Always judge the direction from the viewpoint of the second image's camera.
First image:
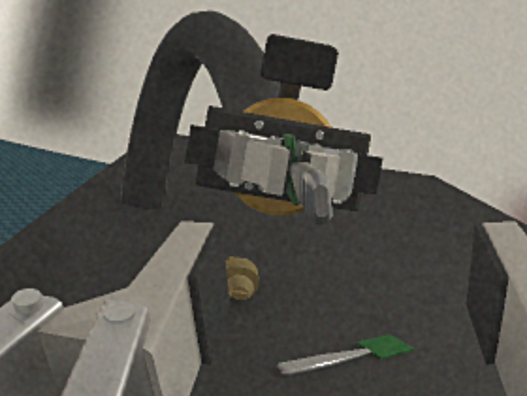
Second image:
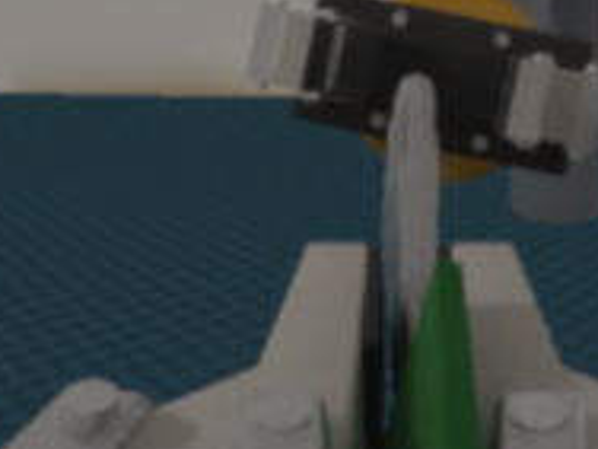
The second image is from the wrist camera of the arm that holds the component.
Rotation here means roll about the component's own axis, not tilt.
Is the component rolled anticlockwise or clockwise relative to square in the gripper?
Clockwise

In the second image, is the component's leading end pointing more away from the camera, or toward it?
Away
